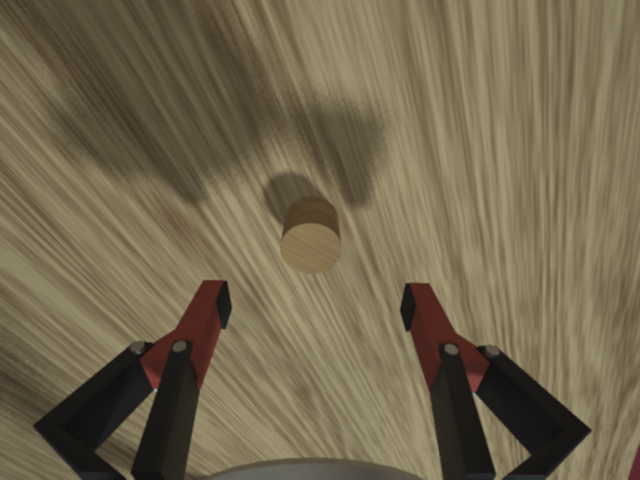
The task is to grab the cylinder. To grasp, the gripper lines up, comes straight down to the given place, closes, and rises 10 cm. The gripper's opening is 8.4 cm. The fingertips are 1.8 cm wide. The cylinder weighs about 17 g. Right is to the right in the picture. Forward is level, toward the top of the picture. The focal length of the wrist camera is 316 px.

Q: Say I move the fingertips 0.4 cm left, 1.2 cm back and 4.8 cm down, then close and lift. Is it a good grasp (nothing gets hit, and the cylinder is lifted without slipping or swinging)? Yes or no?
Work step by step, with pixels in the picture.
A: Open fingertips: (245, 256) and (376, 258)
Their height above the table: 1.0 cm
Way in: clear.
The fingers overlap it by 2.2 cm from their tips.
They only catch its edge, so the first finger pushes it aside.
Answer: No
